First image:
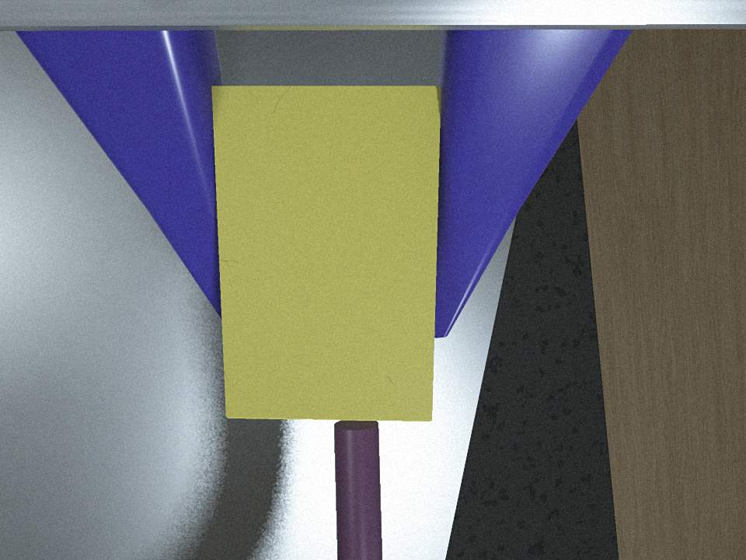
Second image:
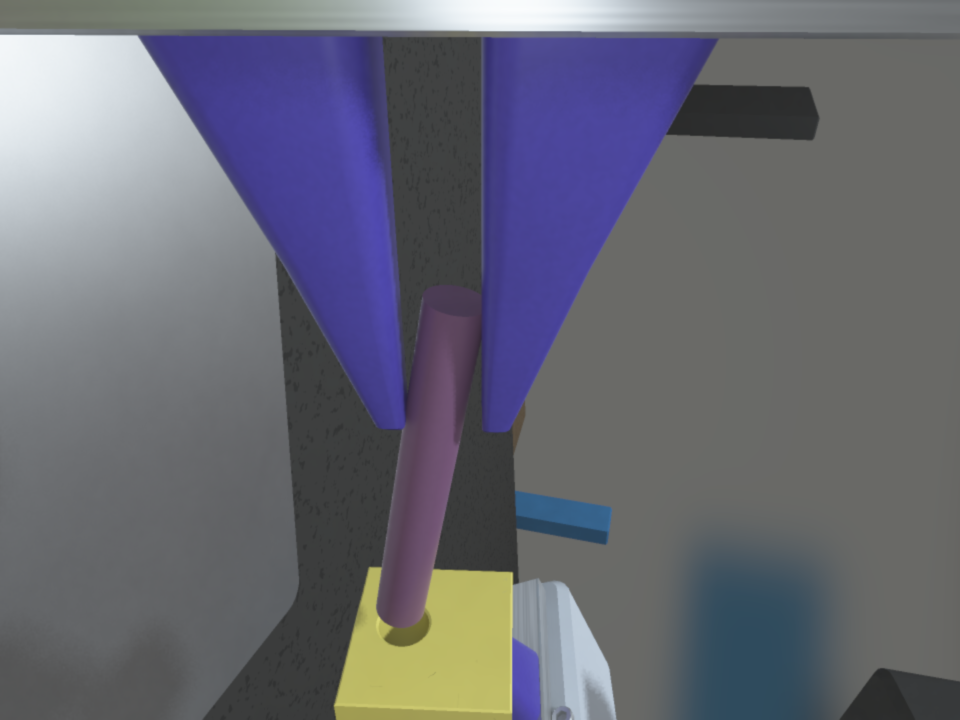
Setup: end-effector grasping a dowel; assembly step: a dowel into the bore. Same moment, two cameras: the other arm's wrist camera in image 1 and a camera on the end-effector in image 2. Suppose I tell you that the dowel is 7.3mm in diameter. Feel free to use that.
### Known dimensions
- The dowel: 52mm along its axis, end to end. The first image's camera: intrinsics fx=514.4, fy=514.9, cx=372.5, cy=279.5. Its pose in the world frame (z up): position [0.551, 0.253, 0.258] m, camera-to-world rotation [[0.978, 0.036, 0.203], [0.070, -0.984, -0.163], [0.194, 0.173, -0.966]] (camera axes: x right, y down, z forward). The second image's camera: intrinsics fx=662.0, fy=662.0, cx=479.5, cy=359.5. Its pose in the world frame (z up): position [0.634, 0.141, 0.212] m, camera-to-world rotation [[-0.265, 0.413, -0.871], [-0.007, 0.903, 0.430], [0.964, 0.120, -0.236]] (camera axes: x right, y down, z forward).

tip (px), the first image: (356, 423)
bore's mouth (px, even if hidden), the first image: (332, 373)
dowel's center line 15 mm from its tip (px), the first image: (358, 517)
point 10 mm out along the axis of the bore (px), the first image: (333, 432)
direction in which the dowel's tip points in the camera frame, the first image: [-0.03, -1.00, 0.02]
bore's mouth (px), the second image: (403, 623)
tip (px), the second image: (400, 606)
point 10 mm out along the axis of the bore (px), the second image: (400, 578)
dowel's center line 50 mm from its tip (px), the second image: (452, 316)
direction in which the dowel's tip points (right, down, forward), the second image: [-0.18, 0.84, 0.52]
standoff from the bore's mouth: 8.3 mm
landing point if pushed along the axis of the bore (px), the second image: (403, 643)
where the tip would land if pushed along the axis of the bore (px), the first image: (356, 374)

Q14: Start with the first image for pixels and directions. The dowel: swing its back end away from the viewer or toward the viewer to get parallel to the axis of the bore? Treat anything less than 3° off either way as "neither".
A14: away

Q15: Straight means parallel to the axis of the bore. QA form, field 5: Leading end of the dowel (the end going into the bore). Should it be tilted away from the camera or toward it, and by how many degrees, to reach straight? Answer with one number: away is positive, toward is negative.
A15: -10°

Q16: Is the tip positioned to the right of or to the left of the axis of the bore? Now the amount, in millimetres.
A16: right, 3.7 mm

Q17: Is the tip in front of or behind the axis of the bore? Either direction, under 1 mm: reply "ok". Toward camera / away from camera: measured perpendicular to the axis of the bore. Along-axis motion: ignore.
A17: ok

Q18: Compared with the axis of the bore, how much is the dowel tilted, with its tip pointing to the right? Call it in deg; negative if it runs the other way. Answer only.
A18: -1

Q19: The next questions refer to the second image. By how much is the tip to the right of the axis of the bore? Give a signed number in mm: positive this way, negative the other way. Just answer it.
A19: -0.3
